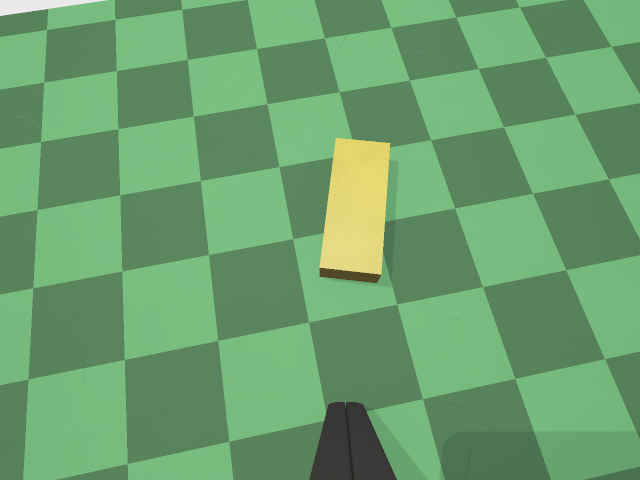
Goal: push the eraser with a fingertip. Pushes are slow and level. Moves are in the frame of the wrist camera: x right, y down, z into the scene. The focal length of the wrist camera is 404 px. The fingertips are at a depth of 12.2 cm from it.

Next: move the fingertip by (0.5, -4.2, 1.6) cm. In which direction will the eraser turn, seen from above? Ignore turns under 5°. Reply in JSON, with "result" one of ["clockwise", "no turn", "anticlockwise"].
{"result": "no turn"}
